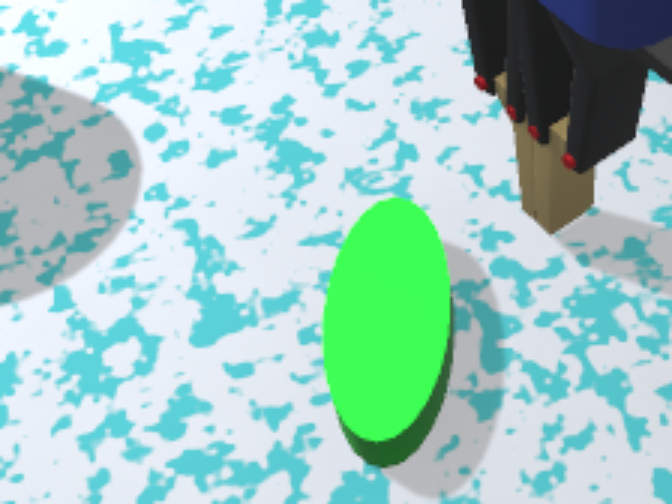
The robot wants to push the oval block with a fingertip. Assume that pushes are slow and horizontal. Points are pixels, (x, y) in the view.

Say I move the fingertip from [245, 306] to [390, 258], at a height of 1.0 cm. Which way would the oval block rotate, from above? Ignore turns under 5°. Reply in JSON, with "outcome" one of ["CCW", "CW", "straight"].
{"outcome": "CW"}
